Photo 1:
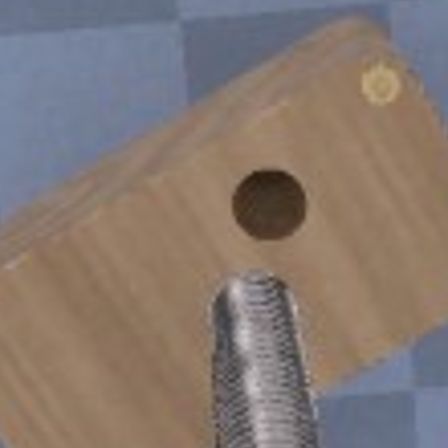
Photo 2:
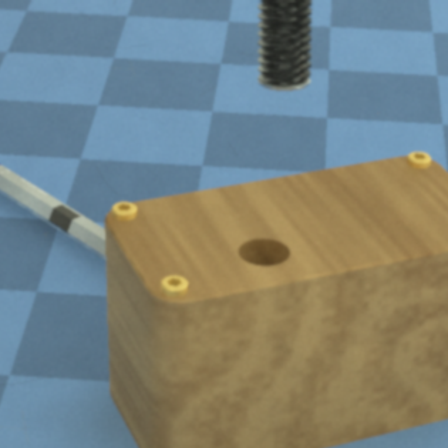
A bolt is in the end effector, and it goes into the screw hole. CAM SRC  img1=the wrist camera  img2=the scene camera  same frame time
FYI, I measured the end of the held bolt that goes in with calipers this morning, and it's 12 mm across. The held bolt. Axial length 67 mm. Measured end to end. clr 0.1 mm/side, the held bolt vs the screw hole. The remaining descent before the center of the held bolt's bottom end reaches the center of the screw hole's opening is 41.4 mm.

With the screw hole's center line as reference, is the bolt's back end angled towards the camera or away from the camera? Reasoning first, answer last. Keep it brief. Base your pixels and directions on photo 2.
Tip at [284, 83]
10 mm back along its center line: [284, 38]
If it were straight, that would be at [286, 40]
The difference has a component of 2.8 px away from the camera
At about 1.87 px/mm, that's 2.8 / 1.87 = 1.5 mm
Its back end leans asin(1.5 / 10) = 9° that way, so its tip points towards the camera
Answer: Away
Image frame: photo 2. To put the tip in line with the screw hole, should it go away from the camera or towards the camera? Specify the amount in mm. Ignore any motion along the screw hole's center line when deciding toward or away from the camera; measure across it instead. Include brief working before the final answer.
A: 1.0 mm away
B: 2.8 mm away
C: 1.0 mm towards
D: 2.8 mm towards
Photo 2: tip at [284, 83], screw hole at [264, 252]
Photo 1: tip at [253, 309], screw hole at [269, 205]
Let g be the gap along the axis, d the offset away from photo 2's camera, and s the offset to the right in photo 2
s ≈ 2.7 mm
In photo 2 it looks 36.9 mm out along the axis: 0.85 g + 0.52 d = 36.9
In photo 1 it looks 13.8 mm out along the axis: 0.26 g + 0.96 d + 0.09 s = 13.8
Solving: g = 41.7 mm, d = 2.8 mm
Answer: D
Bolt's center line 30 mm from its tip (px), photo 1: [267, 433]
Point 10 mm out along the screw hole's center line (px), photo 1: [270, 221]
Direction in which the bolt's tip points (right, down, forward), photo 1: [-0.06, -0.41, 0.91]
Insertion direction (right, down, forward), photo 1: [0.00, -0.27, 0.96]
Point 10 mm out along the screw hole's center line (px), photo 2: [265, 214]
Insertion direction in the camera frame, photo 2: [-0.03, 0.80, 0.60]
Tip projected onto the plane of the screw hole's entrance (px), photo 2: [276, 246]
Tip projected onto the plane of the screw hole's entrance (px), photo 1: [255, 224]
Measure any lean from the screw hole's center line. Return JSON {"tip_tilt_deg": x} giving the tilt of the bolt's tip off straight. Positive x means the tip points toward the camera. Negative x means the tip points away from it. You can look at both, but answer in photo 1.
{"tip_tilt_deg": 8}
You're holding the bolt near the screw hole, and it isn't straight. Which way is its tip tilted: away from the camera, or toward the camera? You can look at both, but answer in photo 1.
toward
